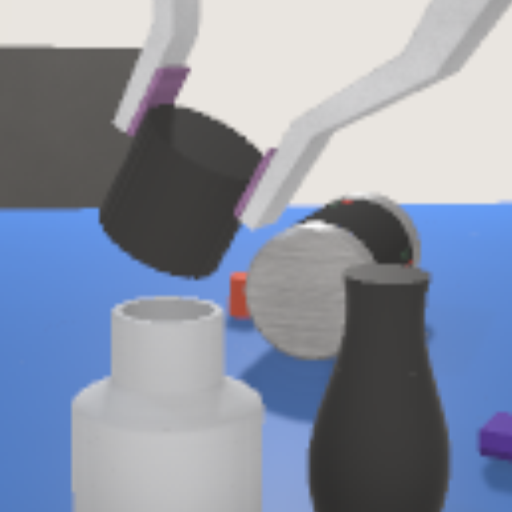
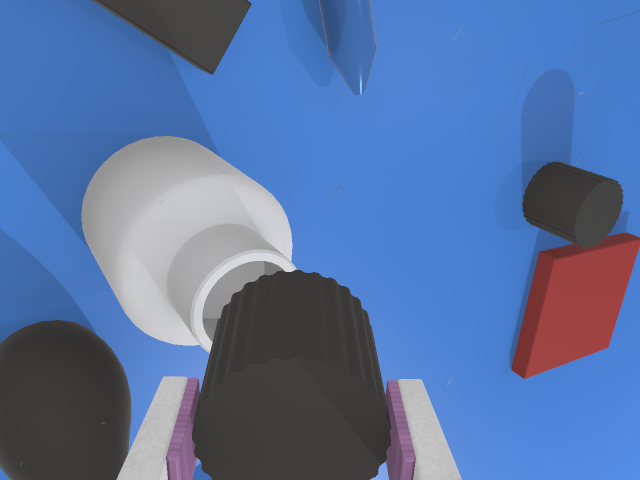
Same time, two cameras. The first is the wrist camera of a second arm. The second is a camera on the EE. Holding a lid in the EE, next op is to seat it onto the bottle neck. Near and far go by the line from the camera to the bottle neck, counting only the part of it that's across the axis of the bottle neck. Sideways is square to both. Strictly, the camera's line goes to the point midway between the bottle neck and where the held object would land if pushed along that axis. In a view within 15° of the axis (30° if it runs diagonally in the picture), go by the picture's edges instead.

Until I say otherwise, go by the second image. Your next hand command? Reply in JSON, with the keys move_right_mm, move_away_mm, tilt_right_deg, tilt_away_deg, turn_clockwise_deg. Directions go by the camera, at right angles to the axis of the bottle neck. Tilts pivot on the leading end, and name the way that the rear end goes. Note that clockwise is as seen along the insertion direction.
{"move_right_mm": -2.2, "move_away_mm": 0.0, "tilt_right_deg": 23, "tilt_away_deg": 18, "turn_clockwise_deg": 0}
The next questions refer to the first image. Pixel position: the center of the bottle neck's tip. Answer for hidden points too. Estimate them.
[168, 309]
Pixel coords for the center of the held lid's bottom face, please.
[159, 239]
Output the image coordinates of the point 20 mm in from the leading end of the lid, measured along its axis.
[191, 175]
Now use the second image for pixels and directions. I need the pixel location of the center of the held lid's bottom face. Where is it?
[294, 339]
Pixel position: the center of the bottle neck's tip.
[250, 306]
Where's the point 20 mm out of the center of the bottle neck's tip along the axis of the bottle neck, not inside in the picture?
[289, 349]
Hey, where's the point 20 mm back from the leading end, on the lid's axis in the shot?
[293, 400]
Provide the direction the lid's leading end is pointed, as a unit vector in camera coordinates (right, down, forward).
[-0.03, -0.41, 0.91]
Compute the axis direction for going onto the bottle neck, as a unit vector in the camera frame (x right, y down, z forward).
[-0.51, -0.37, 0.78]
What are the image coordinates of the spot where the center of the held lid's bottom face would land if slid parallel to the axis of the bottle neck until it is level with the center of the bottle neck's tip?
[257, 300]
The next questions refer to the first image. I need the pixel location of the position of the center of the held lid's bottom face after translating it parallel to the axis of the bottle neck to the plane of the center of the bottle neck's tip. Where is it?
[159, 309]
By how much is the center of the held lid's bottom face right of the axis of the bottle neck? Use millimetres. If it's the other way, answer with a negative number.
-2
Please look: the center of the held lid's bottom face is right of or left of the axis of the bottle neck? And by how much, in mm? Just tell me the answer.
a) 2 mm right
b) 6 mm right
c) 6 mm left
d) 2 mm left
d
